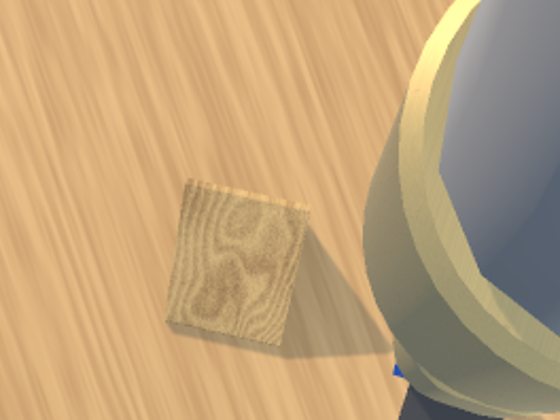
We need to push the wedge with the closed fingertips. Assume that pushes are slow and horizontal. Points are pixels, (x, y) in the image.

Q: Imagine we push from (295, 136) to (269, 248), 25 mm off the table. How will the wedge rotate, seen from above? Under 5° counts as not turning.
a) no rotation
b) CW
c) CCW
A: b
